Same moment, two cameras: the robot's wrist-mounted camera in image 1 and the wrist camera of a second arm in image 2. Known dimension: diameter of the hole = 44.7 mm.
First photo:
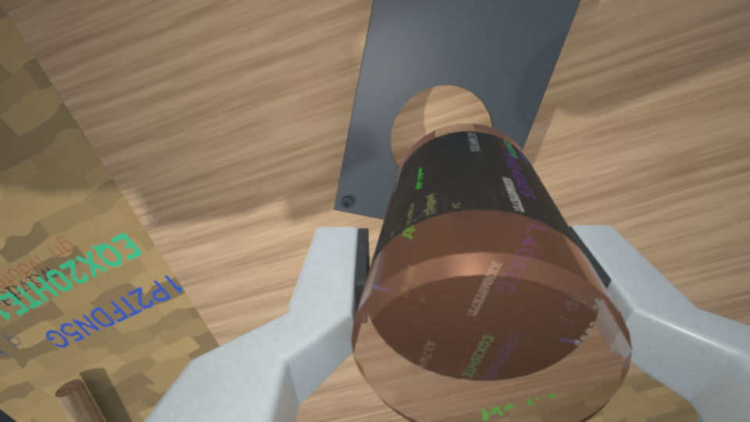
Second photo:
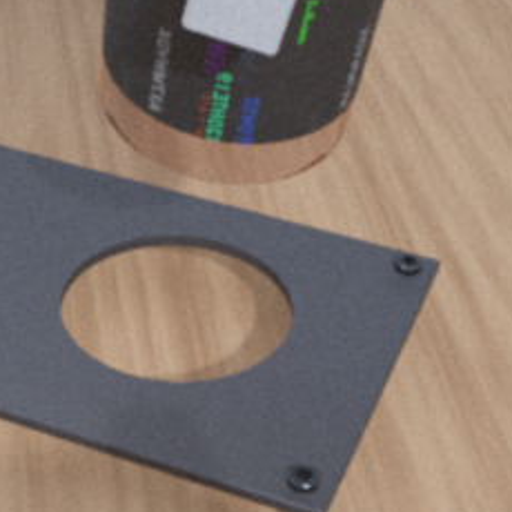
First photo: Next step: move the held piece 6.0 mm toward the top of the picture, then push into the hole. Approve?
Not yet. Tilt the held piece's back end 9.6° right and 6.1° toward the top of the picture, pivoting on its leading end. Then make that move, and slide it straight in.

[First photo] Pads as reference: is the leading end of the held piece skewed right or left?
Right
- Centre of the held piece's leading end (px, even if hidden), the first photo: (461, 185)
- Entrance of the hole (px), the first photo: (442, 139)
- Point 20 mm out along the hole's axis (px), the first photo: (451, 150)
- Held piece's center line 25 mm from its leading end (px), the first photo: (466, 226)
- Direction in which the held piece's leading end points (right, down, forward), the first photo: [0.16, -0.47, 0.87]
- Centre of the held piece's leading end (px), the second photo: (222, 103)
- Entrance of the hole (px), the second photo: (176, 303)
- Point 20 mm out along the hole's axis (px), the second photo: (181, 215)
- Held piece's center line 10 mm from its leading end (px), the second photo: (231, 54)
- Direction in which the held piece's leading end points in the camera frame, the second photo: [-0.09, 0.54, 0.84]
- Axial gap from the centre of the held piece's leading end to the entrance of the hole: 43.6 mm
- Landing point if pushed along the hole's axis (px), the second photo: (206, 311)
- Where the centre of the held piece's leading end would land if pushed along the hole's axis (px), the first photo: (439, 153)
